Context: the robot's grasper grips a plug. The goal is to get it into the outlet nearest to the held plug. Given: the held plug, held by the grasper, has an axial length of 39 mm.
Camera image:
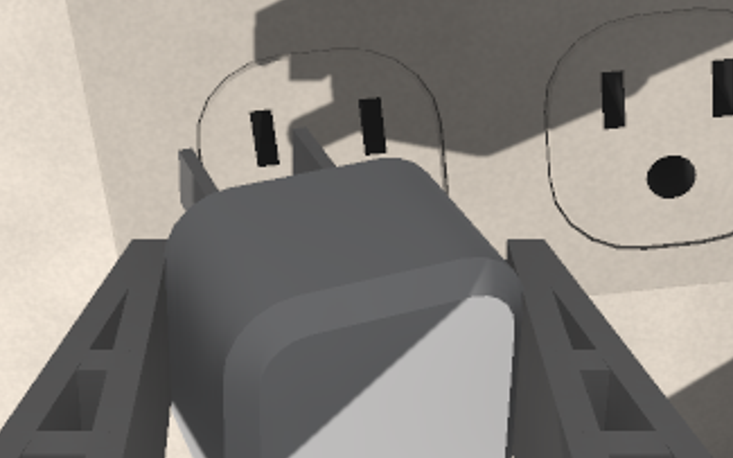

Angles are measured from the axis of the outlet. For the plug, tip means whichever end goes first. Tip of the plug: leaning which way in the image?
Left

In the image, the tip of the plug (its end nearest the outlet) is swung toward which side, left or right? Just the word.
left

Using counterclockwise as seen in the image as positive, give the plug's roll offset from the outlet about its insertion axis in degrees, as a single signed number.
-7.0

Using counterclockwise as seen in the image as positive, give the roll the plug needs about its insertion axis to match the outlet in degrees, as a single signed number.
7.0

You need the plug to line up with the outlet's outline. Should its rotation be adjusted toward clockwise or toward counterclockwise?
It should be adjusted toward counterclockwise.

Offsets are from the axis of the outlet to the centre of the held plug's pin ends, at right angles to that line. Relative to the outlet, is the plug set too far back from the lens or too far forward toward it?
Too far forward toward the lens, 3.7 mm.

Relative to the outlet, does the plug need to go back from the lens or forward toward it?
Back from the lens, 3.7 mm.

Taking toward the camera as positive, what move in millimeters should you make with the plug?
-3.7 mm

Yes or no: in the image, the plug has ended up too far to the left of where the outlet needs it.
Yes

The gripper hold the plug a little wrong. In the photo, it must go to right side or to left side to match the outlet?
Right side
